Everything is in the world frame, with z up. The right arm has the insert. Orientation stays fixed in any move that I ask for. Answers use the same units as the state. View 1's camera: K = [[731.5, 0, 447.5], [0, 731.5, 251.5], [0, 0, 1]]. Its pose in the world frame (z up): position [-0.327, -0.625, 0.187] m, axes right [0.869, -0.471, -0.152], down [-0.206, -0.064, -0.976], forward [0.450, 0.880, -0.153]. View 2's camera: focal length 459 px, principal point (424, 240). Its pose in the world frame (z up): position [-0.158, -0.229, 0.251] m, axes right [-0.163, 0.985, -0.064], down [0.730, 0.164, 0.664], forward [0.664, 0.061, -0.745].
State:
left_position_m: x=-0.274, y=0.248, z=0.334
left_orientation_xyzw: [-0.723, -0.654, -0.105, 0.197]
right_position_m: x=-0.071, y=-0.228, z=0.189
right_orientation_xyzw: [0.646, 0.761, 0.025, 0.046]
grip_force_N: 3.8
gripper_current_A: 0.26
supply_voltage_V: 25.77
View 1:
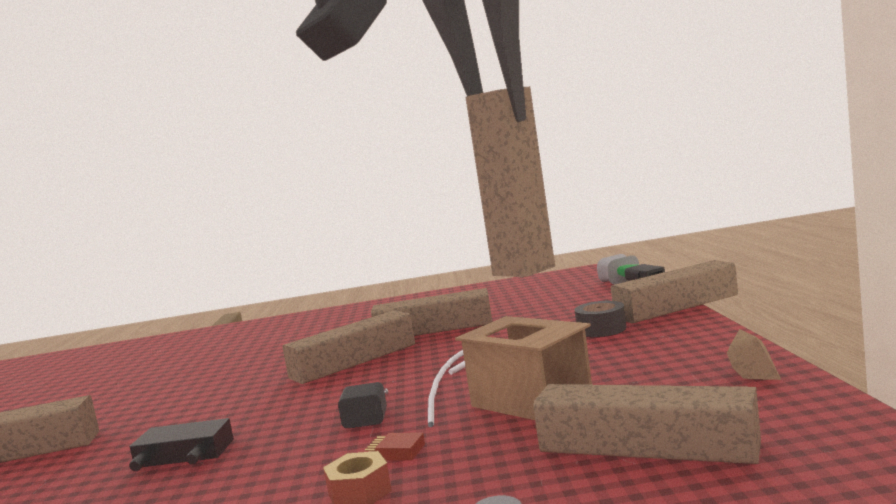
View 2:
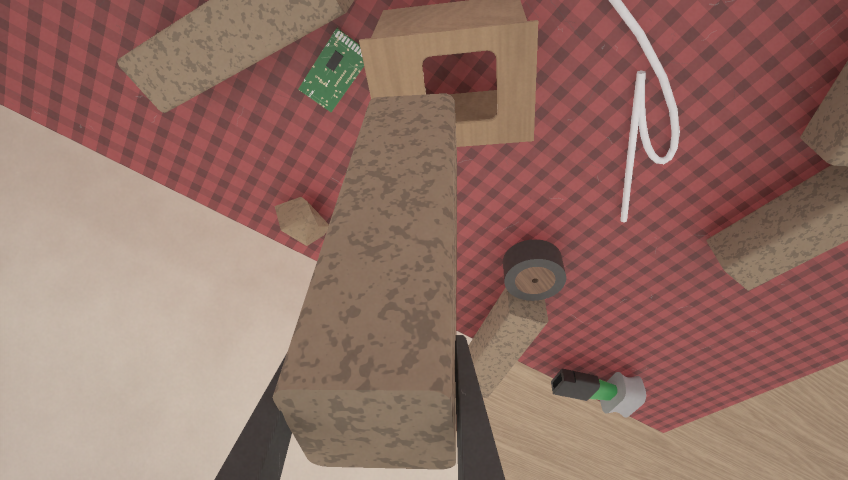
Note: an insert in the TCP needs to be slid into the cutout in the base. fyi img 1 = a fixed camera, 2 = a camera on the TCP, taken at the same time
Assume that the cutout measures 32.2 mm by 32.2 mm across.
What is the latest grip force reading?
3.8 N
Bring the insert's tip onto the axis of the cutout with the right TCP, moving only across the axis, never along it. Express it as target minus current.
x=-0.002, y=0.017, z=0.000
